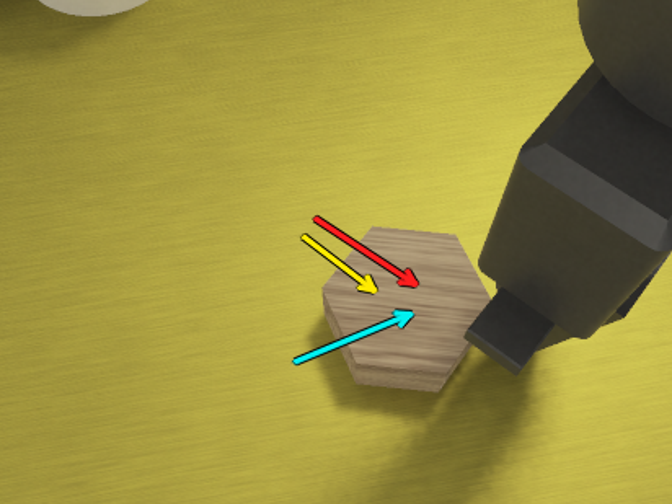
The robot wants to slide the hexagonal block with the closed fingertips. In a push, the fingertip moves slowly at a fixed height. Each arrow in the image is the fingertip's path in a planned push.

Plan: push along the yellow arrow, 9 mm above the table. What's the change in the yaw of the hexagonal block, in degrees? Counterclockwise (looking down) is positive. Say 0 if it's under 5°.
0
